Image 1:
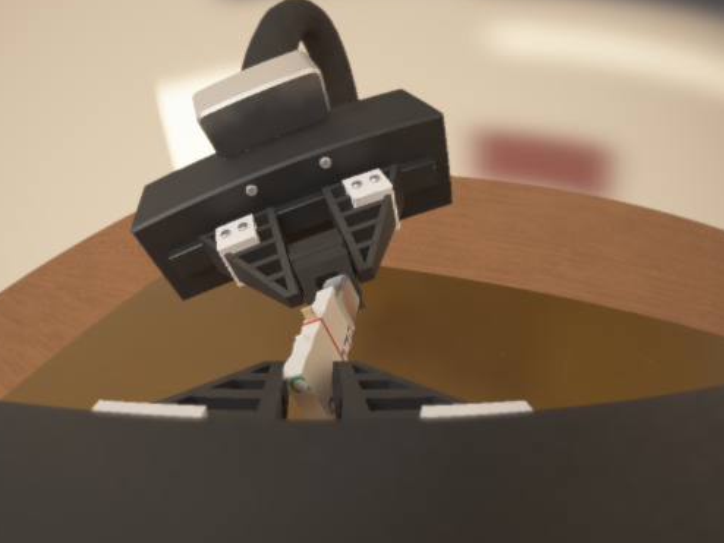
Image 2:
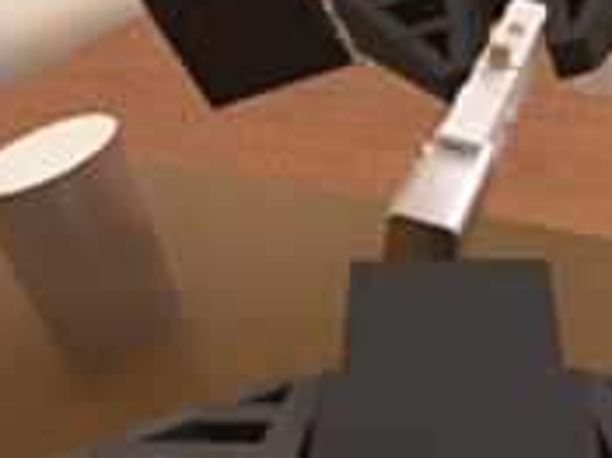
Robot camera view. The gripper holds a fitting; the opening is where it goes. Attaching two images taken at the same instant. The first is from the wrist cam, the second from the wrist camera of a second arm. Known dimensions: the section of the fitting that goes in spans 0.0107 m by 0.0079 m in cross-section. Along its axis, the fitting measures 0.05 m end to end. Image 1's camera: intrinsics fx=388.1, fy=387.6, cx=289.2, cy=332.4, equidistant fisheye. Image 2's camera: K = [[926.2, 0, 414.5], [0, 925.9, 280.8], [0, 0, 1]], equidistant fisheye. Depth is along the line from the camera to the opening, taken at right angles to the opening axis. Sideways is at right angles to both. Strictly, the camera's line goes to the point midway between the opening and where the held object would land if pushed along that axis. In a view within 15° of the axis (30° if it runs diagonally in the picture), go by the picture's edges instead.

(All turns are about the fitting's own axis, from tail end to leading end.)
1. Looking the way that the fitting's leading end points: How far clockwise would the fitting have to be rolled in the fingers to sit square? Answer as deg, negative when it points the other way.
28
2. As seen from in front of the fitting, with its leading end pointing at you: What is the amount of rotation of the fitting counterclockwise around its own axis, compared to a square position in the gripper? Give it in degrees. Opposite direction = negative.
-28
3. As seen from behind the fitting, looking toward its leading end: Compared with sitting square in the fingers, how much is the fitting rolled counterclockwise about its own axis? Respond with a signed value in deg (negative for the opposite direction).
28
